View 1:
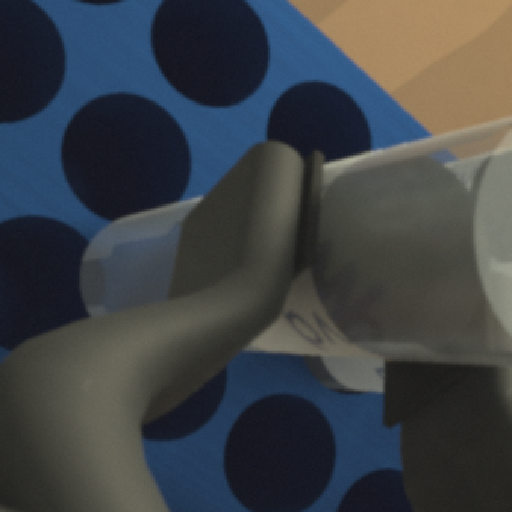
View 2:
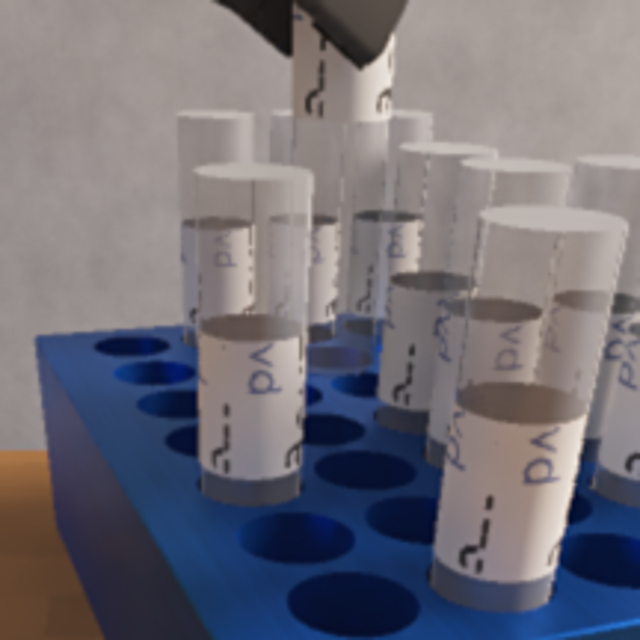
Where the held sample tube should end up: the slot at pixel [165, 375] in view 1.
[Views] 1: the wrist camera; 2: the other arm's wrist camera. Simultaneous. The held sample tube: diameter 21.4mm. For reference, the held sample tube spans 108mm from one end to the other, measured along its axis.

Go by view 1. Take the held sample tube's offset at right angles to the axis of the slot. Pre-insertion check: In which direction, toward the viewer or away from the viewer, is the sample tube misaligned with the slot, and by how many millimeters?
Toward the viewer, 7 mm

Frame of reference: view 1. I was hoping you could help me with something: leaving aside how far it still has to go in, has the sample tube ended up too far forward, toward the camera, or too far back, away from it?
forward

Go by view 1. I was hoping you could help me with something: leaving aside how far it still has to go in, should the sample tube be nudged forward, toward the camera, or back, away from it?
back

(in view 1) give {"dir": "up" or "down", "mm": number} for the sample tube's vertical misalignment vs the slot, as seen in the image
{"dir": "up", "mm": 17}

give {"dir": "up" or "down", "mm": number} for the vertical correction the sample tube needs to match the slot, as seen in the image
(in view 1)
{"dir": "down", "mm": 17}
